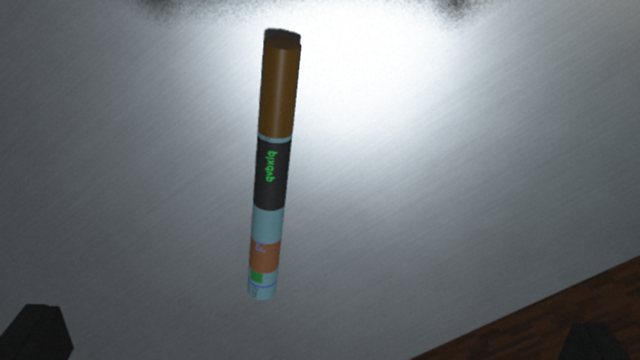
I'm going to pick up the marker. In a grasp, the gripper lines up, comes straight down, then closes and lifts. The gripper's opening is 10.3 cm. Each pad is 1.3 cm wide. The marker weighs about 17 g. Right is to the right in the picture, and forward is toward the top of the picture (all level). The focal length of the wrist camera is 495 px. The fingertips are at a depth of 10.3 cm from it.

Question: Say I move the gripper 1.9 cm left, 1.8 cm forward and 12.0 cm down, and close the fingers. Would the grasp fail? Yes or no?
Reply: Yes

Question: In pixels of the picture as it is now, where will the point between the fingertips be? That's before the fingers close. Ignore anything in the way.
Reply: (275, 62)

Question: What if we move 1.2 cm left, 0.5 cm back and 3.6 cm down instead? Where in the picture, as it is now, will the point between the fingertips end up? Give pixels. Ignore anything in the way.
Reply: (275, 242)

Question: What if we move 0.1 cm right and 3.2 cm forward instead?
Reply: (320, 209)

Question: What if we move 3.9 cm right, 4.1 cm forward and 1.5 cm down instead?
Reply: (523, 126)
